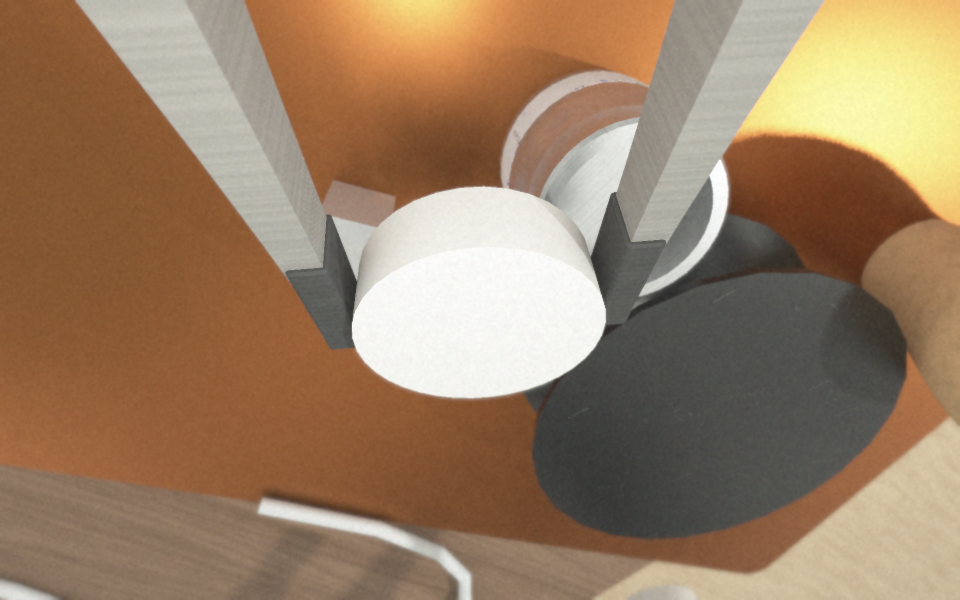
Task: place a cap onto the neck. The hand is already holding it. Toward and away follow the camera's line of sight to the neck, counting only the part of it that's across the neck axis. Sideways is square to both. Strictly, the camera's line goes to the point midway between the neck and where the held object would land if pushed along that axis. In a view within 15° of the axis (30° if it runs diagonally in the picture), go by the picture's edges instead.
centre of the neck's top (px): [632, 220]
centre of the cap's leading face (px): [475, 278]
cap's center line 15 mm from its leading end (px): [479, 331]
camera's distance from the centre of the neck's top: 12.6 cm
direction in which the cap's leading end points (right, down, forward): [-0.07, -0.77, 0.63]
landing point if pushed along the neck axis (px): [472, 258]
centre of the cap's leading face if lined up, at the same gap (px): [647, 237]
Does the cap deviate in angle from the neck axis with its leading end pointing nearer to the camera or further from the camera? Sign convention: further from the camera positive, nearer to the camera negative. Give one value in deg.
-15
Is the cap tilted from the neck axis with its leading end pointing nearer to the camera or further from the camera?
nearer
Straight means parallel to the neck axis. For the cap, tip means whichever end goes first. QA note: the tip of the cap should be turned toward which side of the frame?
Left
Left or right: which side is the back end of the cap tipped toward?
Left
